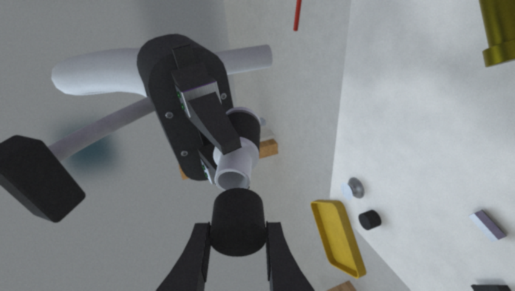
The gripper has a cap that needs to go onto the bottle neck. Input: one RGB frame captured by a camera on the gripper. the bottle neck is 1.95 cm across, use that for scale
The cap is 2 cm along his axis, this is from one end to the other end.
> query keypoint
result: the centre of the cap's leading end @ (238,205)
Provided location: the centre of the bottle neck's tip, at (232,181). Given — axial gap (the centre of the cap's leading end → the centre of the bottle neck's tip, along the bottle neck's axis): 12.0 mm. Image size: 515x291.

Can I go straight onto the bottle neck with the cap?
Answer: No. Swing the cap's rear end 4° to the left and 8° away from the viewer, pivoting on its leading end. Shift the cap 5.0 mm to the left and 4.4 mm toward the viewer. Then guide it straight on.
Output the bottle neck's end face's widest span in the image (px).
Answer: 36
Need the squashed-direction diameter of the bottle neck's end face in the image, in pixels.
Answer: 24
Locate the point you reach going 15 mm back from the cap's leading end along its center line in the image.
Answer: (238,229)
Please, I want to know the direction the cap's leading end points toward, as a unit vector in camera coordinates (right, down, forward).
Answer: [-0.05, -0.53, 0.85]
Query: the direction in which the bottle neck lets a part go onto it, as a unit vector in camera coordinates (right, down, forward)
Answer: [0.04, -0.63, 0.77]
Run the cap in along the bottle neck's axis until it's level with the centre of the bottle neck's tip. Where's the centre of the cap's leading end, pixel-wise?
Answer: (240,188)
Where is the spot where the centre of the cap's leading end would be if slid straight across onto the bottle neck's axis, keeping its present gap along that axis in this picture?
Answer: (229,199)
